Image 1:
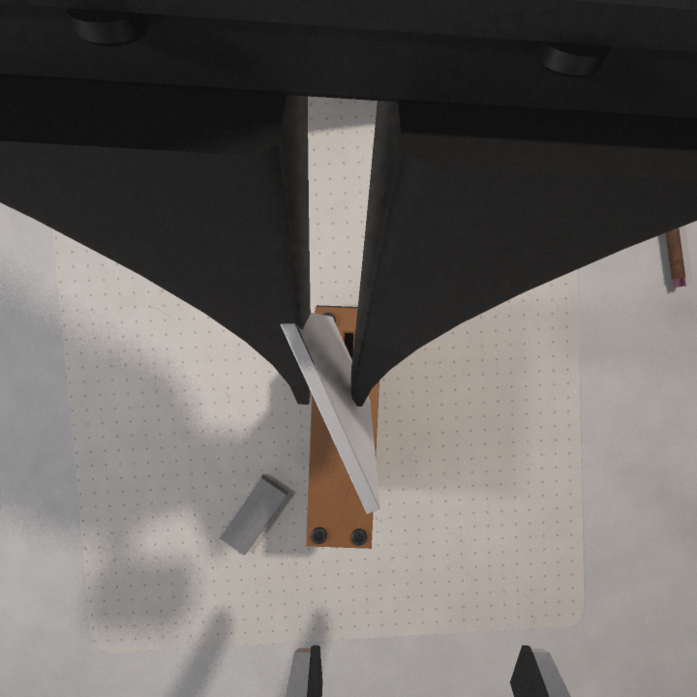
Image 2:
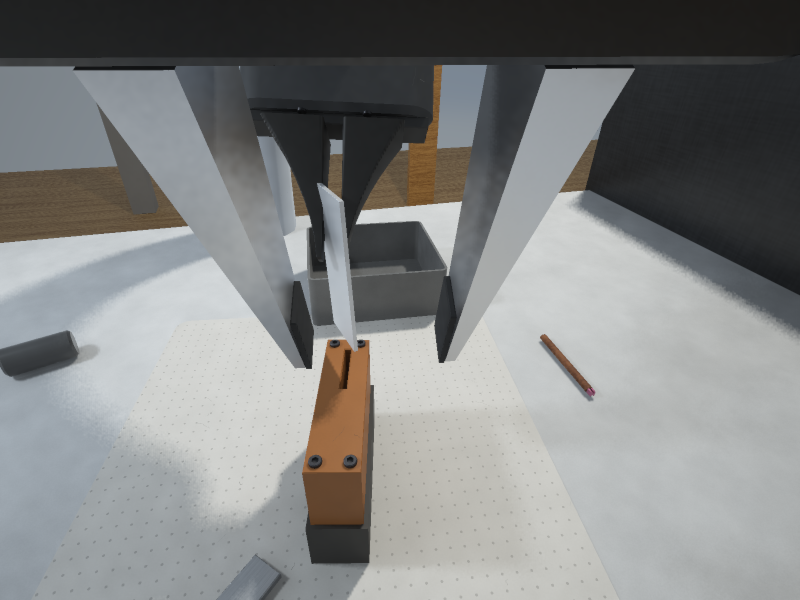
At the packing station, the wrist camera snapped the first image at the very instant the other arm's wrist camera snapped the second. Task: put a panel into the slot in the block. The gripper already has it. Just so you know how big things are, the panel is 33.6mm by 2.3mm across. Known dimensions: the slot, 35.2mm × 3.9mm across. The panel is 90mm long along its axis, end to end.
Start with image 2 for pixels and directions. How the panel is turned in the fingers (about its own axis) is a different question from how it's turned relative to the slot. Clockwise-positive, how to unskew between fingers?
+27°

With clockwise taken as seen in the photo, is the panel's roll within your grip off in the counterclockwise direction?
Yes

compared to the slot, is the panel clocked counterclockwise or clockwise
counterclockwise

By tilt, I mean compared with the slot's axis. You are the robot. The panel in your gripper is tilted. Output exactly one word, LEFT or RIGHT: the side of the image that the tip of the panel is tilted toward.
RIGHT

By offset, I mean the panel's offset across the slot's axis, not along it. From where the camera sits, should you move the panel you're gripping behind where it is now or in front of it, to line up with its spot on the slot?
In front
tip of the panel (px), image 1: (348, 359)
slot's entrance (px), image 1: (347, 375)
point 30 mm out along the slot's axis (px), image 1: (347, 387)
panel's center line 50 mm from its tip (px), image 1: (341, 377)
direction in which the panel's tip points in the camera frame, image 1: [0.03, -0.06, 1.00]
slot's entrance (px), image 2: (345, 367)
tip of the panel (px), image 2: (345, 335)
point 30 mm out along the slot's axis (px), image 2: (343, 328)
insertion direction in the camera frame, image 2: [-0.02, 0.84, 0.54]
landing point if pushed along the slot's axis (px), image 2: (346, 358)
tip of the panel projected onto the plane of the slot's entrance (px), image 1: (348, 355)

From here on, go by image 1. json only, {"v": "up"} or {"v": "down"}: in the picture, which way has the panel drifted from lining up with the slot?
{"v": "up"}

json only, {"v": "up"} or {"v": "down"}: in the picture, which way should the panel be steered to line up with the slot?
{"v": "down"}

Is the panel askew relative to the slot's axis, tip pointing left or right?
right

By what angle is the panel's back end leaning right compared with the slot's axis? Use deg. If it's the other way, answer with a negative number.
-2
